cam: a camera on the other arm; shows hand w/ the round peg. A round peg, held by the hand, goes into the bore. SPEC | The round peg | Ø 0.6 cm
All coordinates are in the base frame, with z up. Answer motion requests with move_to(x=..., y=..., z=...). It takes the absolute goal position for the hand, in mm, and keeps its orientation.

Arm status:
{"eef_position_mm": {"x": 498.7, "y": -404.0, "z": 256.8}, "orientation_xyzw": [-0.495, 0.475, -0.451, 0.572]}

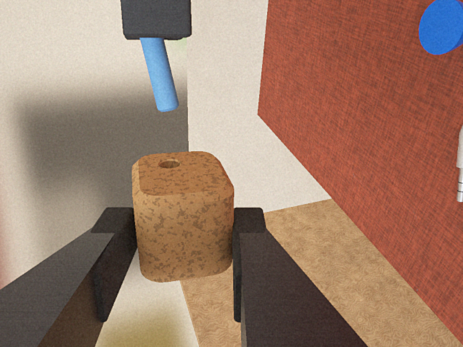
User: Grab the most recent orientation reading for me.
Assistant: [-0.495, 0.475, -0.451, 0.572]

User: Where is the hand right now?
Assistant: {"x": 498.7, "y": -404.0, "z": 256.8}
